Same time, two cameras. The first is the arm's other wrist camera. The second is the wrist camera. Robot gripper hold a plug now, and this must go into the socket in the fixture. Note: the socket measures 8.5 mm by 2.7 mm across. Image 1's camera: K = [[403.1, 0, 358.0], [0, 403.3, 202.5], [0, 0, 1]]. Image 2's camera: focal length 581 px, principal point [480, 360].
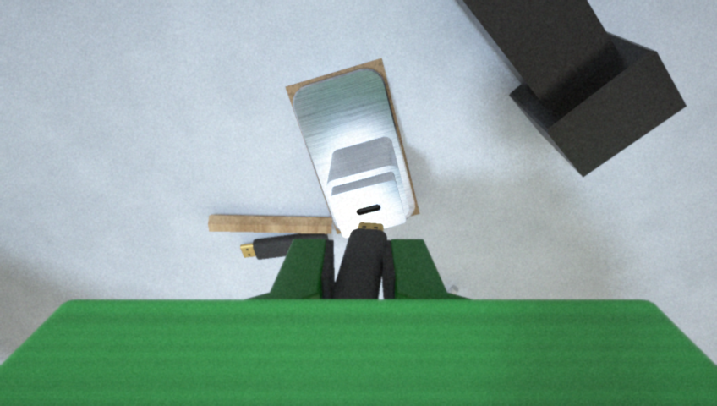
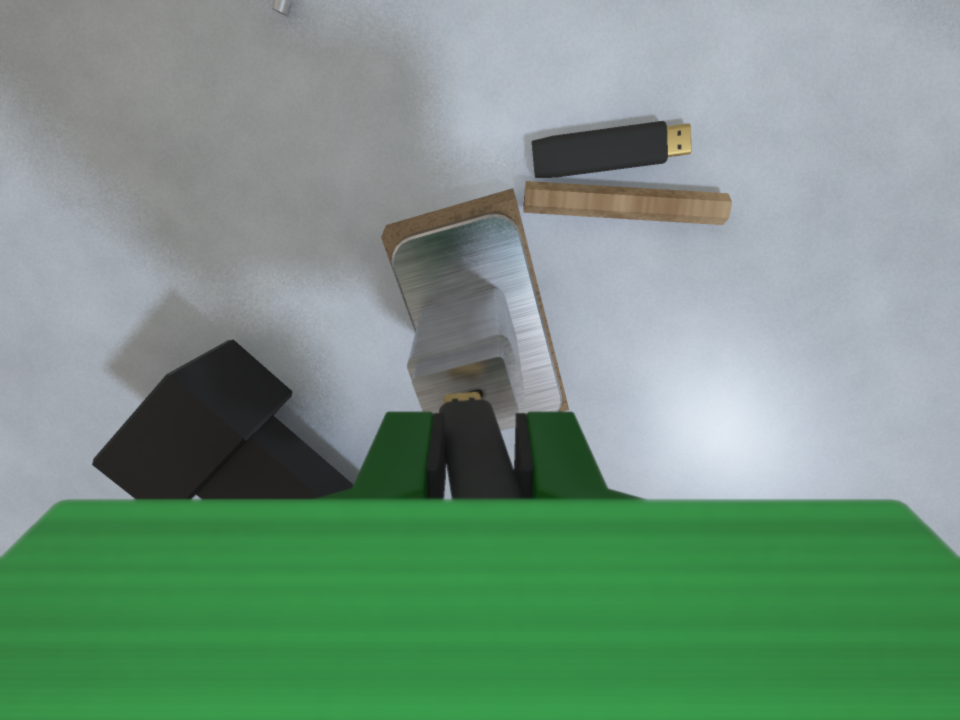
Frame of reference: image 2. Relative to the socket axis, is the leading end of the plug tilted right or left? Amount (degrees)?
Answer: 8 degrees left
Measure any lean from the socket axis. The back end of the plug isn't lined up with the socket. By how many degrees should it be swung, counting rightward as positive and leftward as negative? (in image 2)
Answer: -8°
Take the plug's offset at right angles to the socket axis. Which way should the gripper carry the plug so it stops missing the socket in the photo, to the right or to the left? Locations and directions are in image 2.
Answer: It should carry it to the right.
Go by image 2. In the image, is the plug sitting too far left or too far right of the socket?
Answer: Left
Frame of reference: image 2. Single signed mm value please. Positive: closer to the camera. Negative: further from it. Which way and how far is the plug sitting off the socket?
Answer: 2.8
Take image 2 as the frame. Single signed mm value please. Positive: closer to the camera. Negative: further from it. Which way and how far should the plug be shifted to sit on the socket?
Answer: -2.8
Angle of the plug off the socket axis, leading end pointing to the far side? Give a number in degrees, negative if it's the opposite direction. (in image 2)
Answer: 3
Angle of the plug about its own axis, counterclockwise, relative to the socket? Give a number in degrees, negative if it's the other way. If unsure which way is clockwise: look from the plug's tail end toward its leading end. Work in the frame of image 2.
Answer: -16
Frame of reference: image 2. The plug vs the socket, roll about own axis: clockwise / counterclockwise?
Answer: clockwise
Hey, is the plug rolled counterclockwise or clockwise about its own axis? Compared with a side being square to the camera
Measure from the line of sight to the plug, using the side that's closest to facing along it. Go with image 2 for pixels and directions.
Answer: clockwise
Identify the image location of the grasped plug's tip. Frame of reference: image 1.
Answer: [371, 225]
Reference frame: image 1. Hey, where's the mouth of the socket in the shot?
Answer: [368, 209]
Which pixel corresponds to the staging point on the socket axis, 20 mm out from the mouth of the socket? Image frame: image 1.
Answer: [370, 241]
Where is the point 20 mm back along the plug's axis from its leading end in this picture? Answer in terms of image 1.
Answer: [362, 262]
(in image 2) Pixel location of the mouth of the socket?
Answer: [465, 397]
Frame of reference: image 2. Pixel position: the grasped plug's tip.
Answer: [461, 397]
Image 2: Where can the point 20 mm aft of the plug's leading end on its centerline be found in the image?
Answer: [473, 444]
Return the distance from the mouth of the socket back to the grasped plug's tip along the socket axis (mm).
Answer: 5.3
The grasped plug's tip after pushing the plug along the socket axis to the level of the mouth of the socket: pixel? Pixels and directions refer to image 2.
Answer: [462, 386]
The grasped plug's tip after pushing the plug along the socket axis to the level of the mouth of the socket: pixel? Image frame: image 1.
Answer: [370, 217]
